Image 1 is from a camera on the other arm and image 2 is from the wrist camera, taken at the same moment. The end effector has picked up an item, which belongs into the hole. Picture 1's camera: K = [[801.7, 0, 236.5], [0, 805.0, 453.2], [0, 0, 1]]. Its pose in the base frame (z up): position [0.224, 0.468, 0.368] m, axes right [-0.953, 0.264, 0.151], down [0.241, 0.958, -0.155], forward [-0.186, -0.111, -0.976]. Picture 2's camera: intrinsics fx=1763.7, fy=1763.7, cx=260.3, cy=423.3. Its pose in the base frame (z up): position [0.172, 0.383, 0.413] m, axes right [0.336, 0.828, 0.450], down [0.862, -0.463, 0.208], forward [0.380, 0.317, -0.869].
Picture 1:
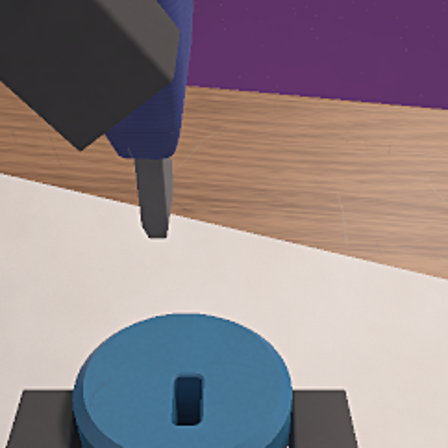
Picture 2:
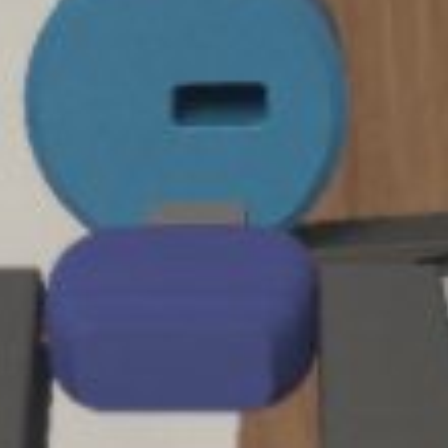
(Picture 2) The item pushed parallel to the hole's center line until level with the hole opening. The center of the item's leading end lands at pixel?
[216, 123]
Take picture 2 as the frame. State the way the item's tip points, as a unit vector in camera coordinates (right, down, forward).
[0.02, -0.41, 0.91]
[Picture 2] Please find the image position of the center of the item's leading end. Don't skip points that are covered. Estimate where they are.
[200, 214]
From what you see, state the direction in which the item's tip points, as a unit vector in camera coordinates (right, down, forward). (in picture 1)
[0.00, 0.61, 0.79]
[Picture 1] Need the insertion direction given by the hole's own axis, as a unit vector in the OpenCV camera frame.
[0.00, 0.61, 0.79]
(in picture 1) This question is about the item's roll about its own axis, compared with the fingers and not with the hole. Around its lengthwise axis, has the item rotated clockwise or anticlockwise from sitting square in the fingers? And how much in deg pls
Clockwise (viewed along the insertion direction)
0 degrees
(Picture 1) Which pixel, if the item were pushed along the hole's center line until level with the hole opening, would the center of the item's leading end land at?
[175, 396]
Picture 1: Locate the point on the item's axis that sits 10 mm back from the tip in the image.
[151, 138]
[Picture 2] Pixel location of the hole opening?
[220, 106]
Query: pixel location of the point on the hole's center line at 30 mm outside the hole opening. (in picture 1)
[173, 214]
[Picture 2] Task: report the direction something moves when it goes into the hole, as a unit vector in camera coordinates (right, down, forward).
[0.02, -0.41, 0.91]
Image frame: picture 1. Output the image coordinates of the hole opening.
[186, 398]
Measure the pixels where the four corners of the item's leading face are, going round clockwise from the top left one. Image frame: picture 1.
[152, 206], [170, 207], [166, 238], [147, 238]
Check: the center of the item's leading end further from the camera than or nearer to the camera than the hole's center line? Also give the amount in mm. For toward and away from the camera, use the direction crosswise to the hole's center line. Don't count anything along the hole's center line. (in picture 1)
0.6 mm further
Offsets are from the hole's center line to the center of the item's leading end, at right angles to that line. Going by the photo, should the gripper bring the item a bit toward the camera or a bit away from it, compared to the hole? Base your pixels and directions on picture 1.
A bit toward the camera, 0.6 mm.
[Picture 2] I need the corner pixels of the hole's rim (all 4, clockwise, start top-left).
[171, 86], [267, 84], [268, 125], [173, 128]
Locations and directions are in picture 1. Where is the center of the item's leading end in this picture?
[159, 222]
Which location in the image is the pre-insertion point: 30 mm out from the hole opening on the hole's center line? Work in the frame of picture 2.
[204, 200]
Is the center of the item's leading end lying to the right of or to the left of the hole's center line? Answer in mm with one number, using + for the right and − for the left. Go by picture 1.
-1.5
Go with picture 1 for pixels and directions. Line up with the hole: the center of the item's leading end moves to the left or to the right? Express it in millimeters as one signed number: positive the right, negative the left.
1.5
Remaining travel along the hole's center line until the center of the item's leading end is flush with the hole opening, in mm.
28.6 mm
